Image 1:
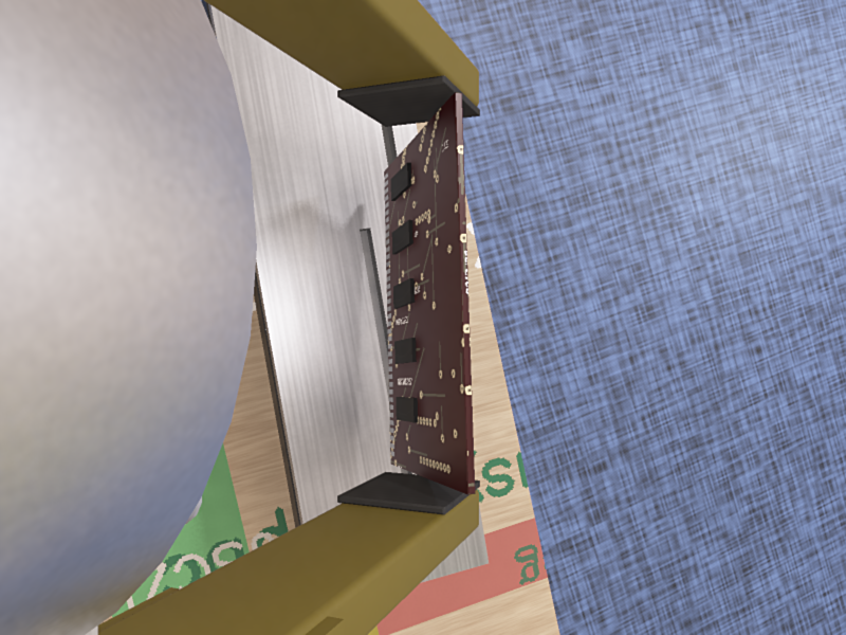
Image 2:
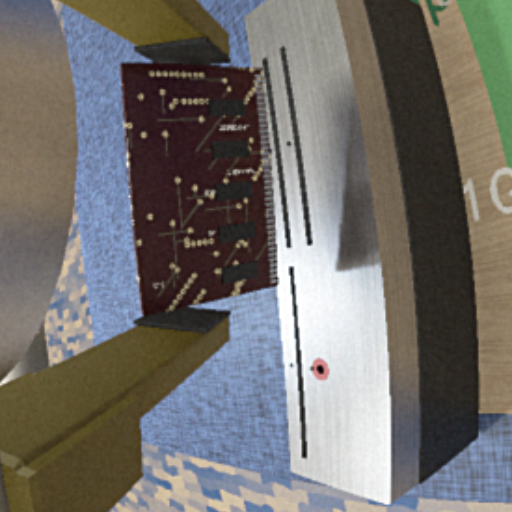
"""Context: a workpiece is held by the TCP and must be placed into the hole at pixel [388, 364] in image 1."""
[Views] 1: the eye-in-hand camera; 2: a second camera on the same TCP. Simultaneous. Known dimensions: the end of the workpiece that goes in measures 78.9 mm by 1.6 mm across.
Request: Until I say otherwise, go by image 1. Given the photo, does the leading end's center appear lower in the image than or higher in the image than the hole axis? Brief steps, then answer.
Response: Leading end at (389, 315), hole at (388, 364)
Gap along the axis ≈ 16.0 mm
Pushed straight in, it lands at (378, 315)
Its miss has a component of 49.7 px toward the top of the picture
Scale that way ≈ 3.42 px/mm
Offset = 49.7 / 3.42 = 14.5 mm
Answer: higher
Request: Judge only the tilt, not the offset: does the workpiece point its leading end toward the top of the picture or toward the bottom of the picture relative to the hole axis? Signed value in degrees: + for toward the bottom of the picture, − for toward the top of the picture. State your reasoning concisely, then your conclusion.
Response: Leading end at (389, 315)
50 mm back along its center line: (458, 290)
If it were straight, that would be at (444, 314)
The difference has a component of 23.6 px toward the top of the picture
At about 5.02 px/mm, that's 23.6 / 5.02 = 4.7 mm
Its back end leans asin(4.7 / 50) = 5° that way, so its leading end points toward the bottom of the picture
Answer: 5
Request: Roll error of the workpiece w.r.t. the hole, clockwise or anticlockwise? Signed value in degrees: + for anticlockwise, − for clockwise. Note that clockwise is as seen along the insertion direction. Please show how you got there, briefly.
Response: Across its leading end, its midline runs from (386, 178) to (393, 457)
Matched to the hole, that would run from (363, 178) to (416, 453)
So it's rolled about 10° clockwise
Answer: -10
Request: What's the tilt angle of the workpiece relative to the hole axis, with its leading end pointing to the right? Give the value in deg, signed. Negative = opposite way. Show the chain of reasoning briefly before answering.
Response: Leading end at (389, 315)
50 mm back along its center line: (458, 290)
If it were straight, that would be at (444, 314)
The difference has a component of 14.4 px to the right
At about 4.79 px/mm, that's 14.4 / 4.79 = 3.0 mm
Its back end leans asin(3.0 / 50) = 3° that way, so its leading end points to the left
Answer: -3
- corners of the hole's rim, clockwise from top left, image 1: (359, 230), (370, 228), (416, 496), (405, 499)
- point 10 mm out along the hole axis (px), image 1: (395, 367)
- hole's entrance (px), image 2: (296, 141)
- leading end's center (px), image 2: (271, 177)
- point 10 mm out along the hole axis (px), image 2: (277, 138)
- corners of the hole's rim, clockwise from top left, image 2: (279, 49), (284, 46), (312, 244), (306, 245)
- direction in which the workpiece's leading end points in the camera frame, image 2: [0.88, -0.09, 0.47]
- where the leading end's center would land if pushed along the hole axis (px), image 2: (302, 178)
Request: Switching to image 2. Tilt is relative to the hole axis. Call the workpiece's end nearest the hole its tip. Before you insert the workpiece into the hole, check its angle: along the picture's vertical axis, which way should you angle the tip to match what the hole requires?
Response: Down
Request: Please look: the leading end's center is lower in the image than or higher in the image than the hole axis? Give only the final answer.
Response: lower
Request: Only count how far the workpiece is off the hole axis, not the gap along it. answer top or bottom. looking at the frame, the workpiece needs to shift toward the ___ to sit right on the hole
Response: top
